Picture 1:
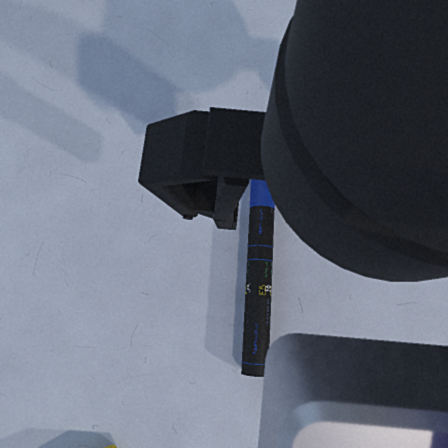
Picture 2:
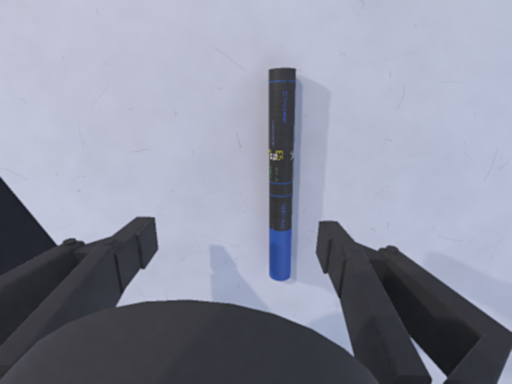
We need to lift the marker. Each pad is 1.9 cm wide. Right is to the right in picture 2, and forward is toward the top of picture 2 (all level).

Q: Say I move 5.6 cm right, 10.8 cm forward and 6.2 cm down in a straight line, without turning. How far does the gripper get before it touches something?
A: About 11.0 cm
